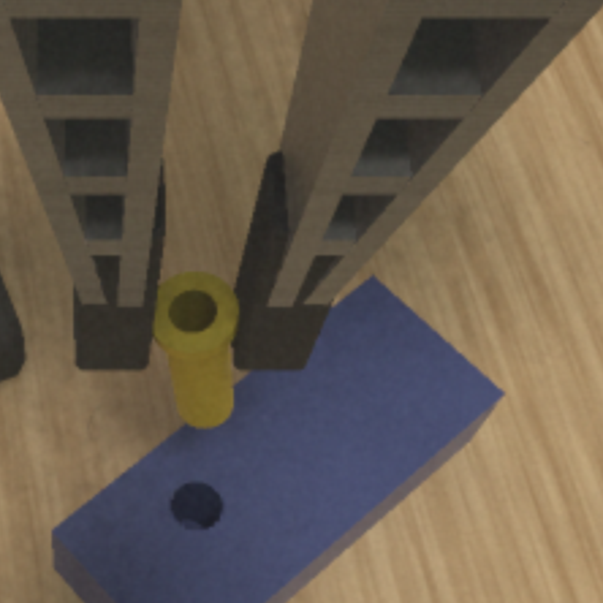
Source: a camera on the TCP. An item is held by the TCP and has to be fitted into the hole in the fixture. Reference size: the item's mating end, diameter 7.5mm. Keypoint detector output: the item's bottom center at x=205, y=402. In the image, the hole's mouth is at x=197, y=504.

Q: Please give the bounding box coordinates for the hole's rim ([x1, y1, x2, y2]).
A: [171, 481, 222, 529]
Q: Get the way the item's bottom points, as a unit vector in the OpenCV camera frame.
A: [0.15, 0.36, 0.92]
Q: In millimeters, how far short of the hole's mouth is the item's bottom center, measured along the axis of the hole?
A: 27.2 mm
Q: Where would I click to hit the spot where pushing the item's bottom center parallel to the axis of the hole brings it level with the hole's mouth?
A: x=187, y=480
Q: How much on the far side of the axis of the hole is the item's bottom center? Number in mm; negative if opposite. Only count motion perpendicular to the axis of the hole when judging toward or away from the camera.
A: +3.5
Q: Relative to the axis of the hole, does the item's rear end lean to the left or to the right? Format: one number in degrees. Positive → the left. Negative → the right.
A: +8
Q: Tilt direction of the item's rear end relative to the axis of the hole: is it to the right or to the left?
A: Left
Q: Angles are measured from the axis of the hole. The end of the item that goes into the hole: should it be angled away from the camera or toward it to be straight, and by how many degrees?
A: Toward the camera, 5°
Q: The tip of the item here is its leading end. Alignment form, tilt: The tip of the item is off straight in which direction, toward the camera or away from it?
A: The tip is off straight by 5° away from the camera.
